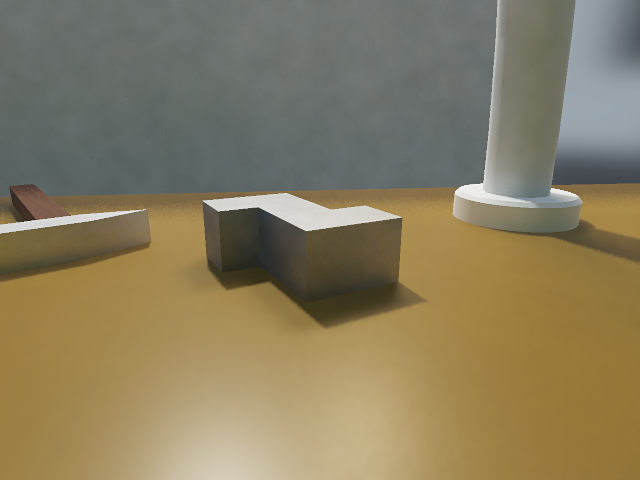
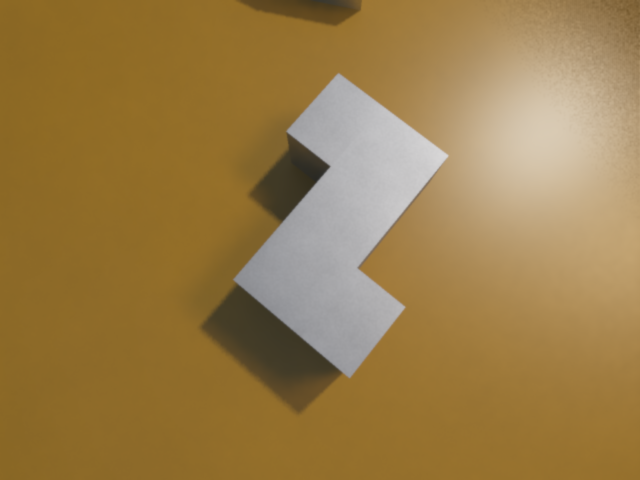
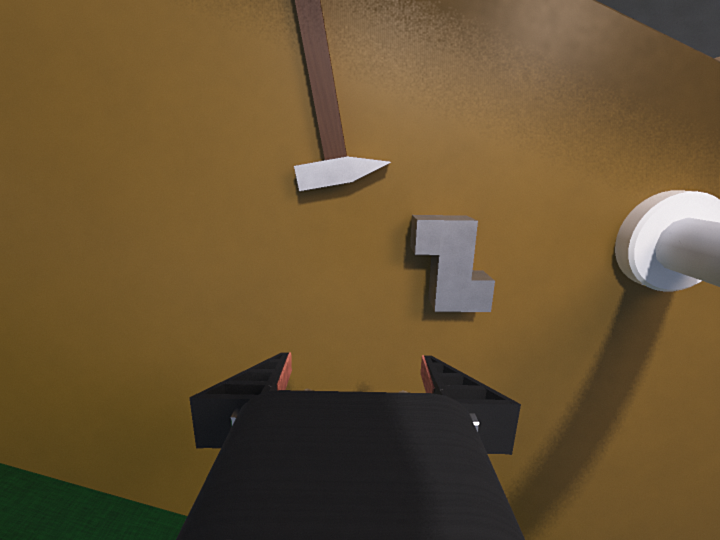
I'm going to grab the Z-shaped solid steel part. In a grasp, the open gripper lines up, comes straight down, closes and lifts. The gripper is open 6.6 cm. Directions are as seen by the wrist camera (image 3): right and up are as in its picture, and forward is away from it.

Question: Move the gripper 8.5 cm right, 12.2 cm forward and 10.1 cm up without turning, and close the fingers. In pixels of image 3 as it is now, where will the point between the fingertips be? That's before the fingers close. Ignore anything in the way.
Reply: (457, 207)

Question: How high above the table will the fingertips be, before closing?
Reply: 1.8 cm

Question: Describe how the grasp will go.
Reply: The fingers miss it, and close on air.

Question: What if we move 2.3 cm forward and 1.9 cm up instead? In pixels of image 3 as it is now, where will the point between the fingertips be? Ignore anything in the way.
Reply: (356, 320)
